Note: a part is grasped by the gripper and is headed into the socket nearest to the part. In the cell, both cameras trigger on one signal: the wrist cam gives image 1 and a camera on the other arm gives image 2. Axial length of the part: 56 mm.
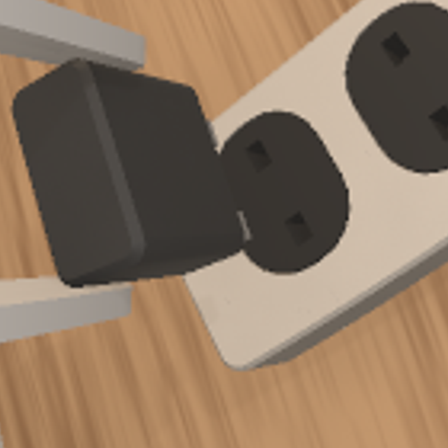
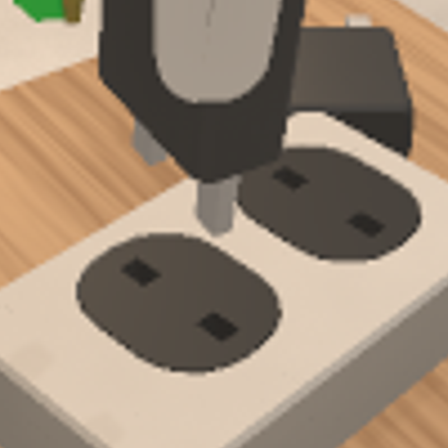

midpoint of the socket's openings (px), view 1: (278, 192)
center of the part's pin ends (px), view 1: (224, 181)
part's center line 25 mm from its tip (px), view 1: (165, 178)
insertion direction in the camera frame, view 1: [0.63, 0.15, 0.76]
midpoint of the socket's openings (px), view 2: (178, 298)
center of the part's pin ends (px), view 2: (180, 189)
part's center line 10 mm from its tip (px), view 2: (184, 148)
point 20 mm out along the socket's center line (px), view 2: (178, 220)
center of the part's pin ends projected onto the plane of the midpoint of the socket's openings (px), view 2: (180, 298)
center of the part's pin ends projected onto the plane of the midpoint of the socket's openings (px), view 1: (279, 191)
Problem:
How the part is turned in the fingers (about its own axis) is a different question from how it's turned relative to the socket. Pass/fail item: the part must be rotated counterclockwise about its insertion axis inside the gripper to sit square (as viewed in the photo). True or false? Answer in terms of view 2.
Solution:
False
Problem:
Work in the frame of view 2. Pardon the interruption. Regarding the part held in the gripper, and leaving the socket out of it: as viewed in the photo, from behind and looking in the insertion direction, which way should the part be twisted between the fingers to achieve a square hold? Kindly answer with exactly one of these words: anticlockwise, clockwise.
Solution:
clockwise
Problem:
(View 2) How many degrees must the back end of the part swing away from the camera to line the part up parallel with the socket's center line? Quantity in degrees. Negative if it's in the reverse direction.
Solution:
3
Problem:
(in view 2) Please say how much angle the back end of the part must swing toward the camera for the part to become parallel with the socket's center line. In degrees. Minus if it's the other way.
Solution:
-3
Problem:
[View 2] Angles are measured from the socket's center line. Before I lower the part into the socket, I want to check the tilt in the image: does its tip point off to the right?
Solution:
No
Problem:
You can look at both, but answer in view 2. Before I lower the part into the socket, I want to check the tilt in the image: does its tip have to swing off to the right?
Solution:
Yes
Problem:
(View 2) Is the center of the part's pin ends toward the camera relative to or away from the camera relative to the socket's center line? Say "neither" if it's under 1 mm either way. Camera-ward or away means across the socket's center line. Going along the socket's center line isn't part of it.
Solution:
neither
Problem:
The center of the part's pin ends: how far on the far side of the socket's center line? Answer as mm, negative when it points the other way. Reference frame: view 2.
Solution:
0.1
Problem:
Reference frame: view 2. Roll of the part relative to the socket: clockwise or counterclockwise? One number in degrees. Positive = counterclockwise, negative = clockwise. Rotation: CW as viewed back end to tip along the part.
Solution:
-12
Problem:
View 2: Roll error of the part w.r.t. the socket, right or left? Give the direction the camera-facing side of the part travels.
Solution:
left
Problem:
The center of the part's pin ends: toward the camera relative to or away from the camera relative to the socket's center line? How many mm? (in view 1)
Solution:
0.4 mm toward
